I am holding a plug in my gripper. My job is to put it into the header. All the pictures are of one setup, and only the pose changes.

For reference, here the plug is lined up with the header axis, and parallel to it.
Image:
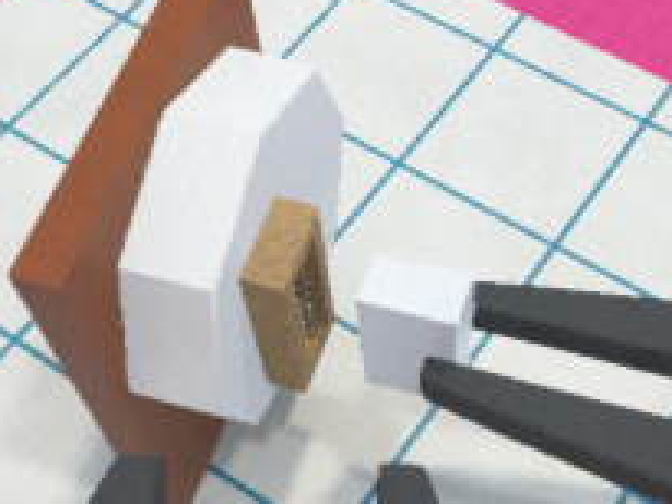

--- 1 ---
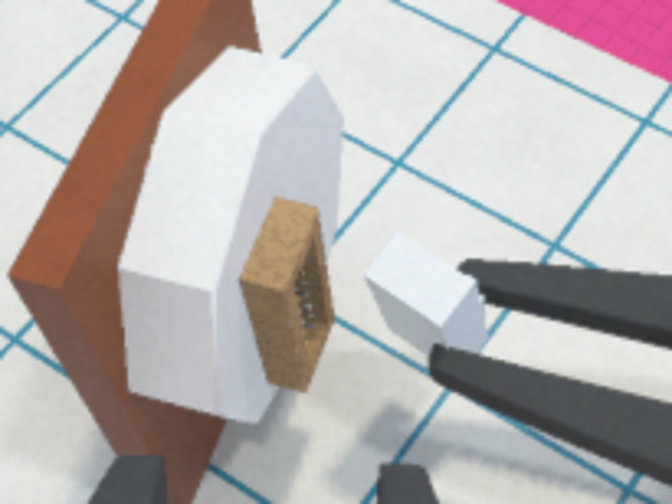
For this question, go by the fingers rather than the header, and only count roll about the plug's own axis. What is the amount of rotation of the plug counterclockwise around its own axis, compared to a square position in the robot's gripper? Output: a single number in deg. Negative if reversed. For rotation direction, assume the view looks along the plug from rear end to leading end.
4.8

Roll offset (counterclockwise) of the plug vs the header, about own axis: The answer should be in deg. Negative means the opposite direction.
12.3

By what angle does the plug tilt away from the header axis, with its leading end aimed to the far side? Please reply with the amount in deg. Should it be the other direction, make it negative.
9.6

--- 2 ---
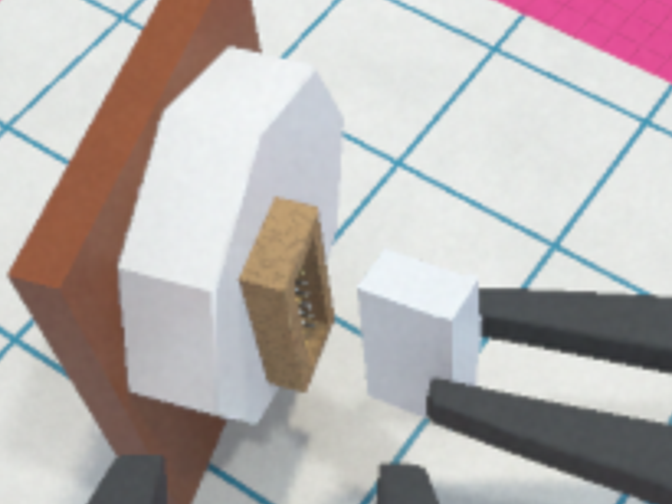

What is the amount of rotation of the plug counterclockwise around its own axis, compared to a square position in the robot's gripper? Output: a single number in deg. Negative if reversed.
-10.8

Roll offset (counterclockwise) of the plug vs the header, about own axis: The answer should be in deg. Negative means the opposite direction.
-9.6

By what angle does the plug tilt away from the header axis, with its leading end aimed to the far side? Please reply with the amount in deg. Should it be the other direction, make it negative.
9.4

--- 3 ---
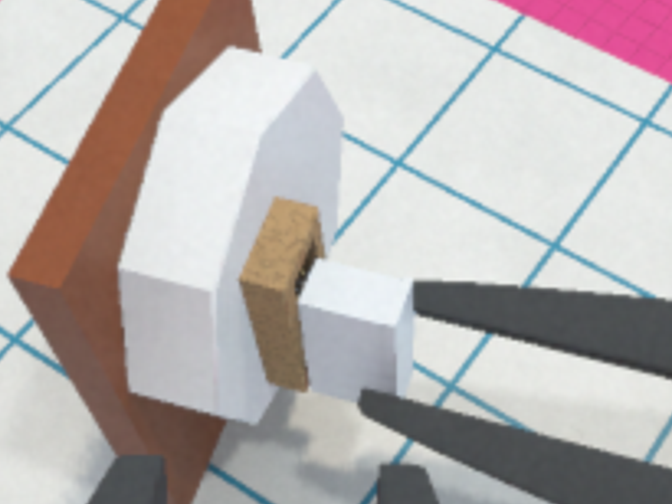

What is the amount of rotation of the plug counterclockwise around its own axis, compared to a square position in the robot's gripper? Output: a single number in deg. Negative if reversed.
-27.1

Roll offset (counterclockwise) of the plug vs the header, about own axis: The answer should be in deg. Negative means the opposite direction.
-4.0

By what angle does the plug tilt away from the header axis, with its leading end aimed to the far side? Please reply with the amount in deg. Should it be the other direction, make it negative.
0.0

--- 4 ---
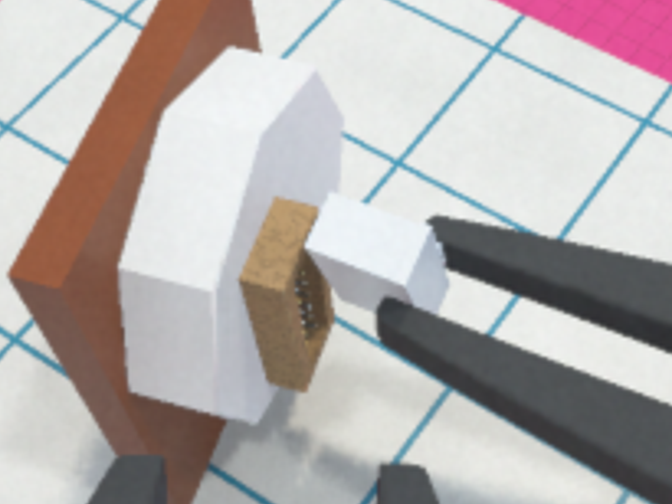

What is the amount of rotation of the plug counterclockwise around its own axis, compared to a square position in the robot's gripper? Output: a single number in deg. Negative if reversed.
16.3

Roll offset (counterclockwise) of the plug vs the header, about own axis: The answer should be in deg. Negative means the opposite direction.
16.3

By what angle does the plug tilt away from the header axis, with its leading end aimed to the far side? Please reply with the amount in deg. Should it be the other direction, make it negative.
3.3

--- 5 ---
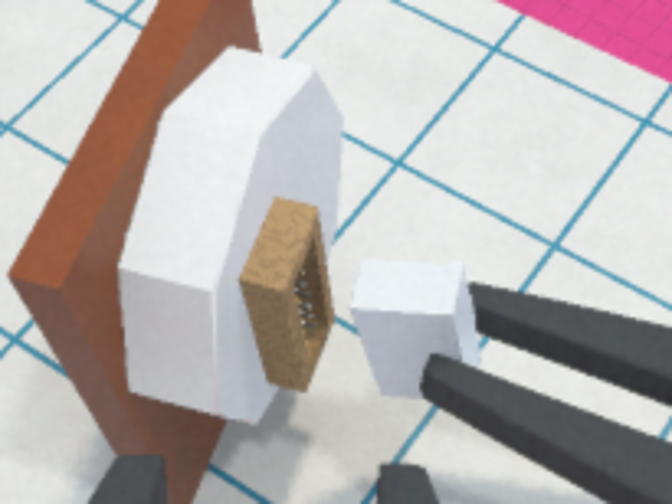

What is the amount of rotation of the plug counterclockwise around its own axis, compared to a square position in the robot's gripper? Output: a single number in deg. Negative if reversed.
6.9

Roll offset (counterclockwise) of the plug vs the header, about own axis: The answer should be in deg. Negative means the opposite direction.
-1.3

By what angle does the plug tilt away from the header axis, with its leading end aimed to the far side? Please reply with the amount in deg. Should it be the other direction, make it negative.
3.9

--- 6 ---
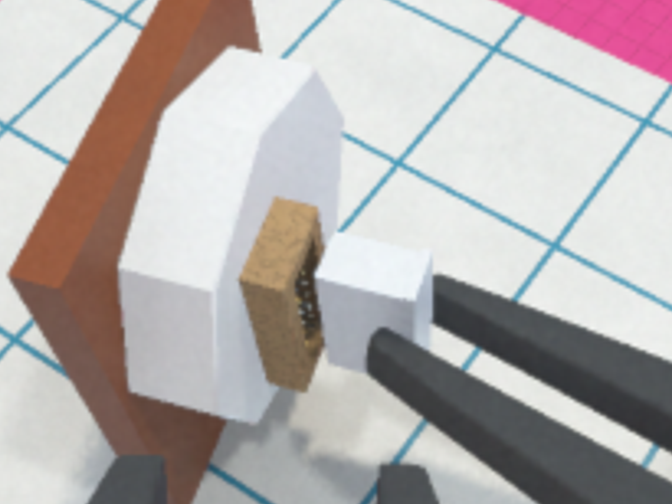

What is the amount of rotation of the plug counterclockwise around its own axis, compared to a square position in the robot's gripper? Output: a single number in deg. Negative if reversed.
16.8

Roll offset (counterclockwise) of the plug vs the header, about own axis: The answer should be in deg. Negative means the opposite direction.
-1.5

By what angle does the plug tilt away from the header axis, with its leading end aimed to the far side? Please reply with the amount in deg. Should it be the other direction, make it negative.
0.0

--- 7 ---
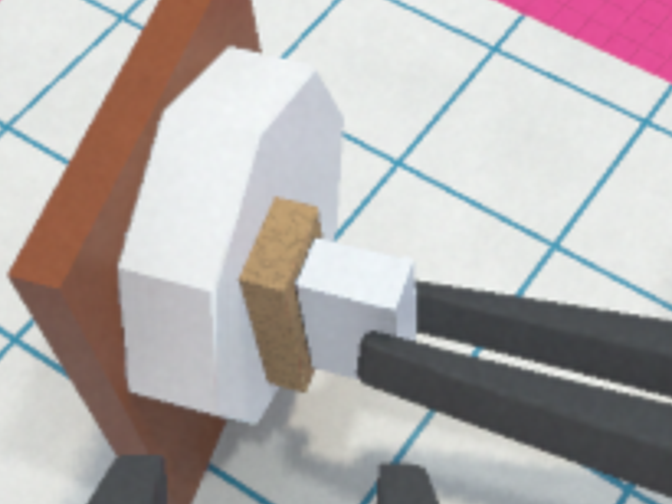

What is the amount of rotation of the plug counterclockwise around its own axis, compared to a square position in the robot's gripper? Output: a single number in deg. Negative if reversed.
30.8

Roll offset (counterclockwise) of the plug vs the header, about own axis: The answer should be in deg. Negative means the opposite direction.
0.0

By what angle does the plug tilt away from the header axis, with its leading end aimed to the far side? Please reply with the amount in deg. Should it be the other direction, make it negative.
0.0
